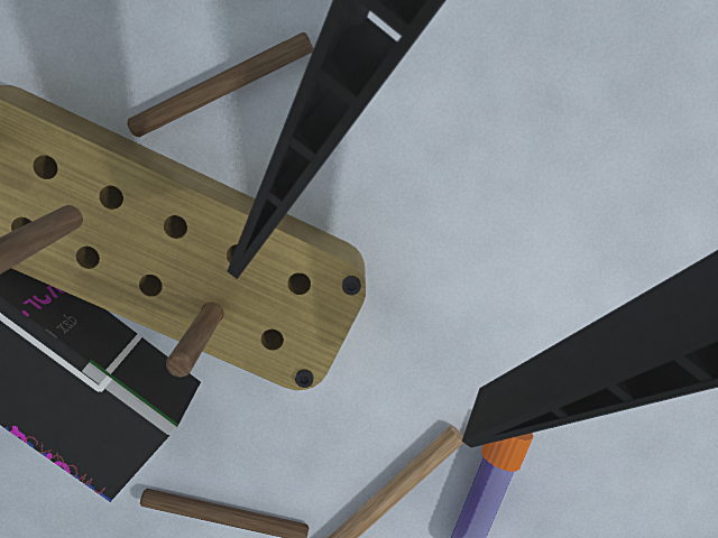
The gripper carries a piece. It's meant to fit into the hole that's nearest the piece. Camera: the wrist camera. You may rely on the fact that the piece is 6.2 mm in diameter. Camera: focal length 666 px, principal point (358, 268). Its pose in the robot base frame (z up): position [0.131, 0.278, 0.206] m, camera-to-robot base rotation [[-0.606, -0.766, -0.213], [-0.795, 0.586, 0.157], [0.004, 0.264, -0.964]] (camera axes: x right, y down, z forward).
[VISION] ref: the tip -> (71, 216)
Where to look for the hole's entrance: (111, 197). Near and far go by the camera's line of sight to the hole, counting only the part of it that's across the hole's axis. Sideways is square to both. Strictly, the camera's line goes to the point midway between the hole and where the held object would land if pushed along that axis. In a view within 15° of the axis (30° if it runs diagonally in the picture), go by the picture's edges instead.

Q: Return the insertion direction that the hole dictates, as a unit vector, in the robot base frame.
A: [0.00, 0.00, -1.00]
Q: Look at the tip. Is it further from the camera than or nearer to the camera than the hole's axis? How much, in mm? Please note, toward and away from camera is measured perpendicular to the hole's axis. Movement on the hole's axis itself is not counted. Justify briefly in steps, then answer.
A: Tip at (71, 216), hole at (111, 197)
Gap along the axis ≈ 21.4 mm
Pushed straight in, it lands at (103, 202)
Its miss has a component of 9.0 px further from the camera
Scale that way ≈ 3.52 px/mm
Offset = 9.0 / 3.52 = 2.6 mm
So: 2.6 mm further
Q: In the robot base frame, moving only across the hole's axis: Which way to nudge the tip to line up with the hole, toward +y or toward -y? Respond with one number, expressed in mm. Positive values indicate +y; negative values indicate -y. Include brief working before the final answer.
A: Move toward the bottom of the picture ≈ -0.3 mm, along [-0.97, 0.23, 0.00]
Move further from the camera ≈ -2.6 mm, along [0.23, 0.97, 0.00]
y: -0.3 × 0.23 + -2.6 × 0.97 = -2.6 mm
So: -2.6
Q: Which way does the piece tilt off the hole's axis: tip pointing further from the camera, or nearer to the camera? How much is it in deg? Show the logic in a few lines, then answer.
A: Tip at (71, 216)
30 mm back along its center line: (8, 251)
If it were straight, that would be at (9, 245)
The difference has a component of 4.3 px further from the camera
At about 4.73 px/mm, that's 4.3 / 4.73 = 0.9 mm
Its back end leans asin(0.9 / 30) = 2° that way, so its tip points nearer to the camera
So: 2° nearer
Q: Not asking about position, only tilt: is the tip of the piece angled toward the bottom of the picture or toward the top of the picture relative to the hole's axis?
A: Up
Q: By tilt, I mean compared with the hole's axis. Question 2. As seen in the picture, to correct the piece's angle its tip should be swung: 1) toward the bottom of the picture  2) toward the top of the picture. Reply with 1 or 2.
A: 1
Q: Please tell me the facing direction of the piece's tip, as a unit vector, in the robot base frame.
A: [0.02, -0.04, -1.00]
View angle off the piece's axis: 27°
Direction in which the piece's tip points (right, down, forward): [0.01, -0.30, 0.95]
